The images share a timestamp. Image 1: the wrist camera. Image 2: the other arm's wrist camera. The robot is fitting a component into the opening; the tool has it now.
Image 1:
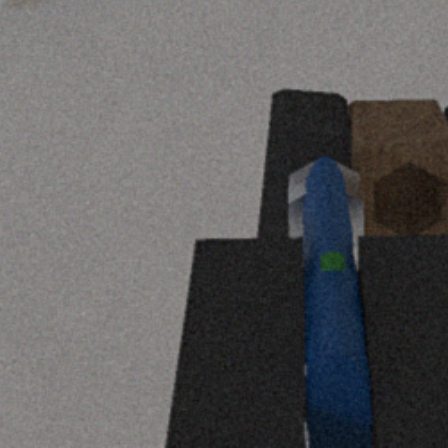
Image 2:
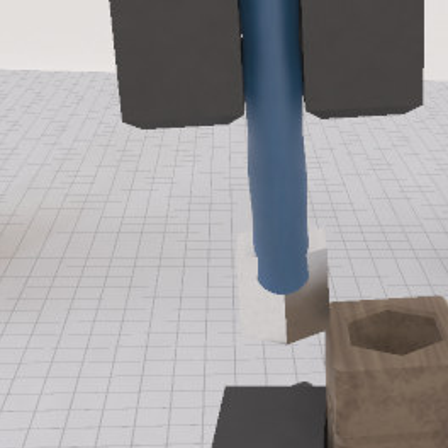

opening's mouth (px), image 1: (409, 202)
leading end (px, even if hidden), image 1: (324, 192)
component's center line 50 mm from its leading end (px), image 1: (336, 379)
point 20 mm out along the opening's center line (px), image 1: (427, 262)
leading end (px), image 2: (285, 322)
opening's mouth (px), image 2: (394, 328)
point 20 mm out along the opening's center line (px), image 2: (393, 174)
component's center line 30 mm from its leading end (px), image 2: (273, 88)
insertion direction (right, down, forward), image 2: [0.01, 0.98, 0.20]
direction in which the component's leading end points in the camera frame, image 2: [0.03, 0.98, 0.20]
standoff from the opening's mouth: 0.6 mm
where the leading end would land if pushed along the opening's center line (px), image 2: (285, 326)
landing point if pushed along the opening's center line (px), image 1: (324, 191)
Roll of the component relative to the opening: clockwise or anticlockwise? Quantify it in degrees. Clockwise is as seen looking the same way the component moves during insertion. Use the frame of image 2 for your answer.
0°
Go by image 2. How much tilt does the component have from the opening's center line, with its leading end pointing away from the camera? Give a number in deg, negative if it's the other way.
0
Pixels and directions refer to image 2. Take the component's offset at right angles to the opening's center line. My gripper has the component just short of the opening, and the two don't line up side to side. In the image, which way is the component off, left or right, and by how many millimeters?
Left, 13.6 mm
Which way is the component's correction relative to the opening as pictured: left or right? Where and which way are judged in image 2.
Right
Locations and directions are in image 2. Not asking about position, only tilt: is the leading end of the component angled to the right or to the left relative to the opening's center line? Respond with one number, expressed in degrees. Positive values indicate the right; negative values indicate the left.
+1
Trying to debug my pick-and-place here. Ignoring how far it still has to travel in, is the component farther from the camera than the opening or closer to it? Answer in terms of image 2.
Farther
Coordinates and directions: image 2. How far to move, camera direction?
1.2 mm toward the camera.
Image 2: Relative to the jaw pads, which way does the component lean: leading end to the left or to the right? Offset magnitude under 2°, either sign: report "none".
none
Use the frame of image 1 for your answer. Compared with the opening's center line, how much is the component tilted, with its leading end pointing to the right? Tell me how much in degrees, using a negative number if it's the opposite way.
+1
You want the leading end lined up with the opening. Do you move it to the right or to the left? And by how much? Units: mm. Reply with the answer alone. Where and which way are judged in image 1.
right, 12.8 mm
